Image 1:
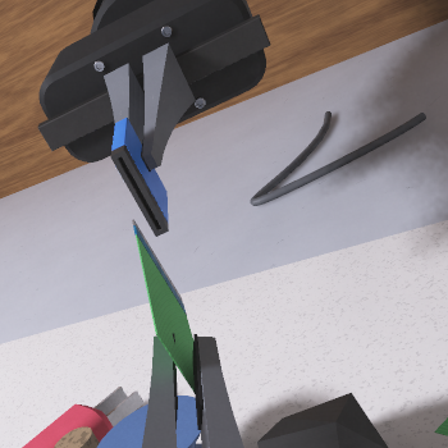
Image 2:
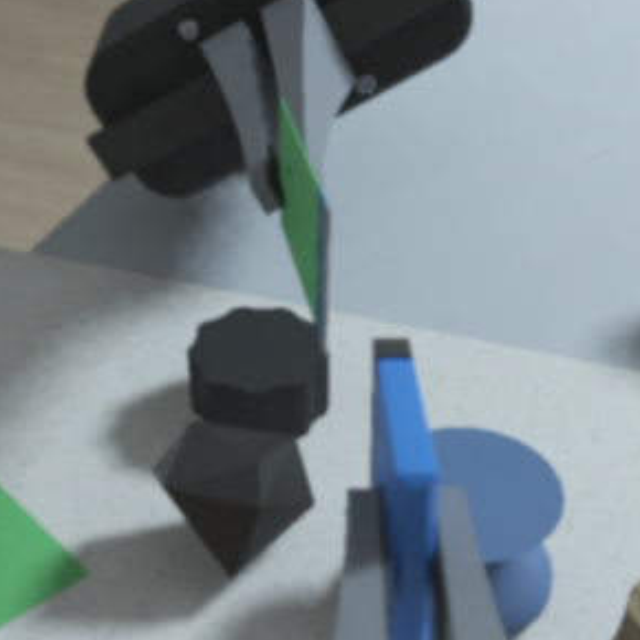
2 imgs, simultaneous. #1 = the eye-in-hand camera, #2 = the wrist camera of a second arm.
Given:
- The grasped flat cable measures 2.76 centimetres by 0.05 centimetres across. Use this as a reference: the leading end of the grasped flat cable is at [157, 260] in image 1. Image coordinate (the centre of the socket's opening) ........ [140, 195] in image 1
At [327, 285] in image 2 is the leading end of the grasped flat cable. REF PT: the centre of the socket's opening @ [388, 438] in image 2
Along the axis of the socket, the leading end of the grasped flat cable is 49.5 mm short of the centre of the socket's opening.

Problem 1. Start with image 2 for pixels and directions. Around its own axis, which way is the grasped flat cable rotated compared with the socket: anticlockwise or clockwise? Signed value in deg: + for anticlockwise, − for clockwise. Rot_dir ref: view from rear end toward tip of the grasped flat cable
1

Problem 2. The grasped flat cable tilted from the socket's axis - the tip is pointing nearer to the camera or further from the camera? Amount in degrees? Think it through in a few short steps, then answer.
Tip at [327, 285]
50 mm back along its center line: [286, 177]
If it were straight, that would be at [315, 179]
The difference has a component of 6.3 px nearer to the camera
At about 4.65 px/mm, that's 6.3 / 4.65 = 1.4 mm
Its rear end leans asin(1.4 / 50) = 2° that way, so its tip points further from the camera
So: further, 2 degrees

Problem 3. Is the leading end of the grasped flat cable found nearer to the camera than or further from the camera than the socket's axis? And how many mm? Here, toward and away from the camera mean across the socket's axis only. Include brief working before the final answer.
Image 2: tip at [327, 285], socket at [388, 438]
Image 1: tip at [157, 260], socket at [140, 195]
Let g be the gap along the axis, d the offset away from image 2's camera, and s the offset to the right in image 2
s ≈ -6.0 mm
In image 2 it looks 27.9 mm out along the axis: 0.55 g - 0.84 d - 0.03 s = 27.9
In image 1 it looks 17.2 mm out along the axis: 0.4 g + 0.85 d + 0.34 s = 17.2
Solving: g = 49.4 mm, d = -0.6 mm
So: nearer, 0.6 mm

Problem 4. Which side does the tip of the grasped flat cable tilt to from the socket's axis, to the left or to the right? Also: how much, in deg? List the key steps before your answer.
Tip at [327, 285]
50 mm back along its center line: [286, 177]
If it were straight, that would be at [315, 179]
The difference has a component of 28.7 px to the left
At about 4.85 px/mm, that's 28.7 / 4.85 = 5.9 mm
Its rear end leans asin(5.9 / 50) = 7° that way, so its tip points to the right
So: right, 7 degrees

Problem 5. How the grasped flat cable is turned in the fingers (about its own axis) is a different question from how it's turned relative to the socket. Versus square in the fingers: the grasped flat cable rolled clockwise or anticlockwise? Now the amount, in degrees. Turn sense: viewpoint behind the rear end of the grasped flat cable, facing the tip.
anticlockwise, 30 degrees

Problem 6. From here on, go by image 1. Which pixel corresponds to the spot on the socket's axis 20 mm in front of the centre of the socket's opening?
[139, 221]

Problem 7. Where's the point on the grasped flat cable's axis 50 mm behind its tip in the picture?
[183, 360]

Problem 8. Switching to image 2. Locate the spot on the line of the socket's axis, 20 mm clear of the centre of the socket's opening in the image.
[376, 368]

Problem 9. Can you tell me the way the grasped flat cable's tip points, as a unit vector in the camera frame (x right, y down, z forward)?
[0.21, 0.56, -0.80]

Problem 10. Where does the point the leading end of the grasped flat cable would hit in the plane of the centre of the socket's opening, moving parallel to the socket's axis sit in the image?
[344, 439]

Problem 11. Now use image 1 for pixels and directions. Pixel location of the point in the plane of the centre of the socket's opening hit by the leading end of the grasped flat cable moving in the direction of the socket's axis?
[157, 187]

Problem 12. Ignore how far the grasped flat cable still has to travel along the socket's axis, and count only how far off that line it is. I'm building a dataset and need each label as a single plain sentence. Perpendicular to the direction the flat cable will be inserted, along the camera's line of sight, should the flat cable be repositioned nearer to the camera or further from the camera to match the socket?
It should be repositioned further from the camera.

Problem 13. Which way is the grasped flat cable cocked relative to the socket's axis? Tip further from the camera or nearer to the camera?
further

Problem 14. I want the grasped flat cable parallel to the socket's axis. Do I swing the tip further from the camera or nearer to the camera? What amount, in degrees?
nearer, 4 degrees
